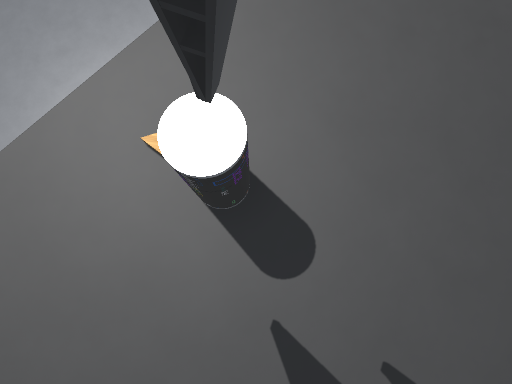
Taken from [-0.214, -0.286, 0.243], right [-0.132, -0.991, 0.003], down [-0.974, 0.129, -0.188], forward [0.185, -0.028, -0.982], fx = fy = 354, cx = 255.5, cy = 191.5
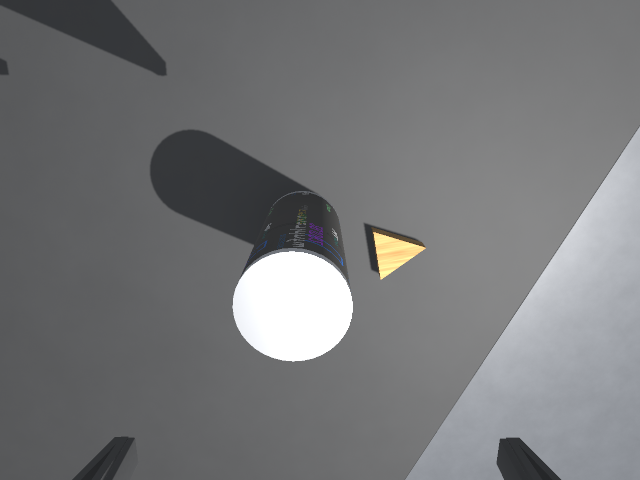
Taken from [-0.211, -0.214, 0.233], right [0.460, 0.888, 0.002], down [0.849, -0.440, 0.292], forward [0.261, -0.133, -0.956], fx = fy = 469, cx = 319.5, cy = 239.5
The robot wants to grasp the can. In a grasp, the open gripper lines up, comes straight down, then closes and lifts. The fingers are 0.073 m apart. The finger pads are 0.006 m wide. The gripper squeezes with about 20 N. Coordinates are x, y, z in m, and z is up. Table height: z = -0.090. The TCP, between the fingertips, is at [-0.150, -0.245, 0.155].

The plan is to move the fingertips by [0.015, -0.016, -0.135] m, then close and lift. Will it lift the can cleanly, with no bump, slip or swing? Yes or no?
Yes
